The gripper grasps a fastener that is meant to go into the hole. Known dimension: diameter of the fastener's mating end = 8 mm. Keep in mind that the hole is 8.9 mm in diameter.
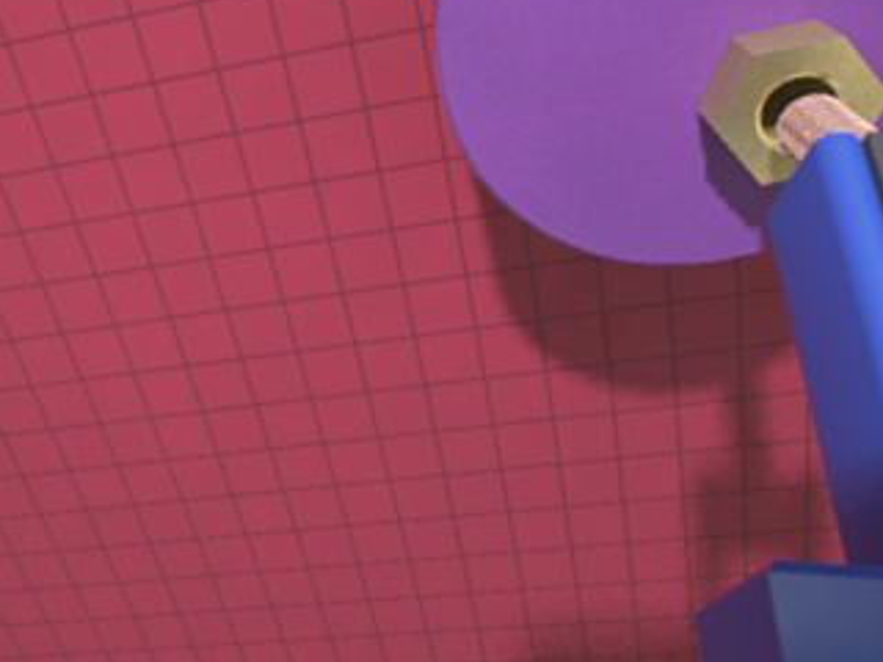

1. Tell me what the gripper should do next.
It's lined up and straight, so push it straight in.
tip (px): (811, 125)
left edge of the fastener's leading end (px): (776, 124)
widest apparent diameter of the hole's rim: 83 px
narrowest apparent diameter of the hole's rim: 65 px
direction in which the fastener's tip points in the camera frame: [0.12, -0.45, 0.89]
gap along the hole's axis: 3.8 mm
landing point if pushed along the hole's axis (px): (798, 114)
